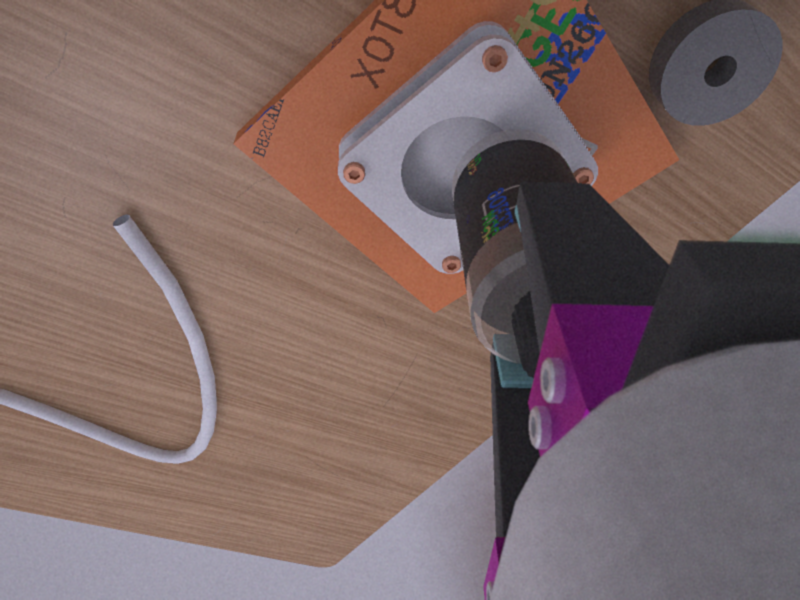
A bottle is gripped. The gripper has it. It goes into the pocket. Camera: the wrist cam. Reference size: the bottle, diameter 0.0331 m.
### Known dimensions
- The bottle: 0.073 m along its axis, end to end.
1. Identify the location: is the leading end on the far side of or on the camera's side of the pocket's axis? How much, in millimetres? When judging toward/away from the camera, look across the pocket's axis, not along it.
Far side, 5.2 mm

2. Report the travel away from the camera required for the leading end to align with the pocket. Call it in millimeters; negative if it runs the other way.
-5.2

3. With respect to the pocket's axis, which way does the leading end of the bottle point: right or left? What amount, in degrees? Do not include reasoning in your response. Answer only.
Right, 1 degree

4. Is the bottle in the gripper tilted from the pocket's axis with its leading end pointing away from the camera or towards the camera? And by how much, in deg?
Away, 6 degrees

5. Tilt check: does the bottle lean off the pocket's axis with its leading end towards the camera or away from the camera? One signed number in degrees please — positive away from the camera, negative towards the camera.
+6

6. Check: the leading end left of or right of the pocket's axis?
Right

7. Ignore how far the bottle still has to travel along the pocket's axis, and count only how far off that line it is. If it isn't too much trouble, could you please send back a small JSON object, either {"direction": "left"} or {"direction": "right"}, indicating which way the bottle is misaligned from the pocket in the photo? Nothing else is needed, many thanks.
{"direction": "right"}
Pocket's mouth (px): (459, 171)
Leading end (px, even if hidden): (508, 181)
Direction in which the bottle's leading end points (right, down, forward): [0.00, -0.61, 0.79]
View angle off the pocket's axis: 32 degrees
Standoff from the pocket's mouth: 5.5 mm
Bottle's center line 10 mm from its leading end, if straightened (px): (515, 201)
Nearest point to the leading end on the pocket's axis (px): (461, 181)
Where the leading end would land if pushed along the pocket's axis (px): (505, 171)
